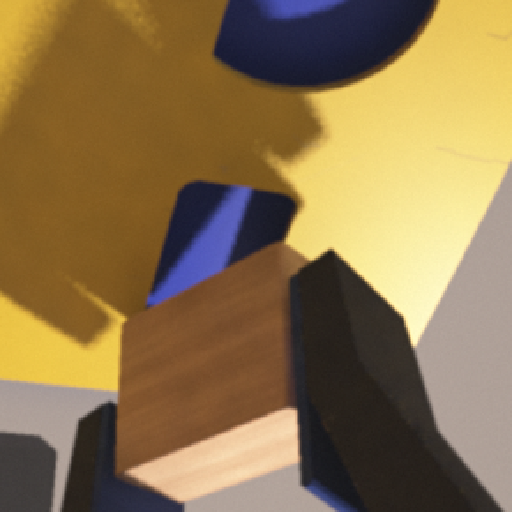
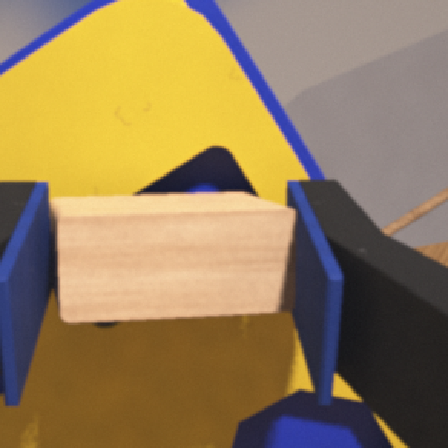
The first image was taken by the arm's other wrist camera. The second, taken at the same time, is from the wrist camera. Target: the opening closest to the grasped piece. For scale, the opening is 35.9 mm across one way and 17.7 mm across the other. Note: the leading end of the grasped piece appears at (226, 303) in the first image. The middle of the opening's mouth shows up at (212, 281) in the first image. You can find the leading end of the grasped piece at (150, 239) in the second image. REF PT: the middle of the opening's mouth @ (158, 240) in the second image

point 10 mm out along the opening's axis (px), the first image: (217, 326)
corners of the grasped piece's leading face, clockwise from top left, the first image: (117, 324), (281, 239), (342, 282), (181, 357)
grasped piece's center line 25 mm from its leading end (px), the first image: (229, 457)
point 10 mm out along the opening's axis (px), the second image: (154, 258)
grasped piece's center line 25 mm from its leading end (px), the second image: (180, 265)
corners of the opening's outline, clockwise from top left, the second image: (41, 251), (222, 138), (279, 228), (99, 335)
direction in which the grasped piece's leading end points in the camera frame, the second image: [-0.15, -0.12, 0.98]
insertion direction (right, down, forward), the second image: [0.08, -0.26, 0.96]
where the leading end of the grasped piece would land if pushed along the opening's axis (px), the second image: (152, 231)
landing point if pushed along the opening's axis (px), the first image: (223, 282)

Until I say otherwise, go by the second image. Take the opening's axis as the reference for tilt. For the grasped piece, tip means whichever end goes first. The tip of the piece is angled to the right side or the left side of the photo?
It is angled to the left side.

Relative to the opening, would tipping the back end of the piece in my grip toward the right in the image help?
No

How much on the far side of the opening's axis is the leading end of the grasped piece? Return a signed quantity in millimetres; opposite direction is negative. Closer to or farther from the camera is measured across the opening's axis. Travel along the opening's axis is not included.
-1

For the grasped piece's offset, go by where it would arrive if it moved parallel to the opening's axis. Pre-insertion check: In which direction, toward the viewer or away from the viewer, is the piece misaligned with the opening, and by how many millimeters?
Toward the viewer, 1 mm

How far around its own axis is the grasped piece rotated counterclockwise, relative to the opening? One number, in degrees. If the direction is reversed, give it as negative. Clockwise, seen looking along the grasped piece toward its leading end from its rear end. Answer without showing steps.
-33

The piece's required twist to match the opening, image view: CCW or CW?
CCW

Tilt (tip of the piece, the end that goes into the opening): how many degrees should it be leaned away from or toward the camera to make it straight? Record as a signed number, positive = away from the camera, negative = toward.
-11°

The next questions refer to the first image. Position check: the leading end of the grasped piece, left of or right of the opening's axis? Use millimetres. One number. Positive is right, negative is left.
+2

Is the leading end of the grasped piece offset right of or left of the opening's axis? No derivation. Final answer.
right

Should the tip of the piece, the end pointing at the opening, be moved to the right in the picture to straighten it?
No
